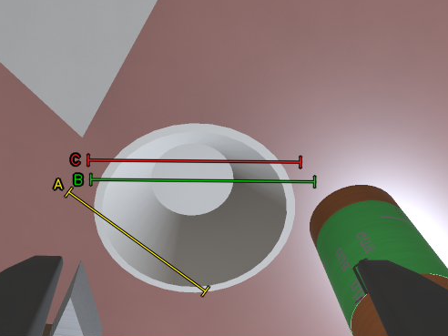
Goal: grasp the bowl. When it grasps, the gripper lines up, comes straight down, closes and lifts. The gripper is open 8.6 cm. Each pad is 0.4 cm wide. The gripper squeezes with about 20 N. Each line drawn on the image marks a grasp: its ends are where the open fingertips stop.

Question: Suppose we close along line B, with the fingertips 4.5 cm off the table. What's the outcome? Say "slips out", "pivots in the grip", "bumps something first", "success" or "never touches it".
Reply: never touches it
